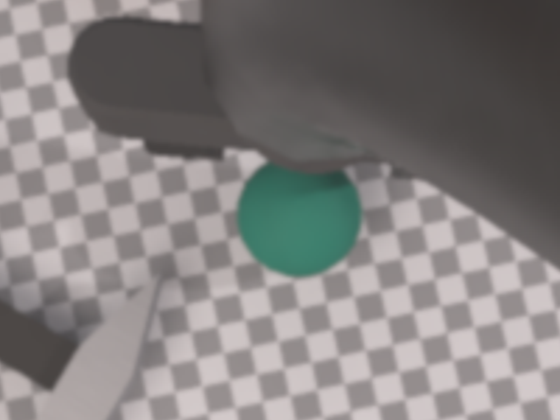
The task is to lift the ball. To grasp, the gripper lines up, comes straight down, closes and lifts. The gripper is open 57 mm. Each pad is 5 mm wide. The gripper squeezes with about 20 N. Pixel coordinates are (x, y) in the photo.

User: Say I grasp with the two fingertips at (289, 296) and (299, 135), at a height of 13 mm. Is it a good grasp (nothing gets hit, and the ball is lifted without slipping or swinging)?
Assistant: Yes
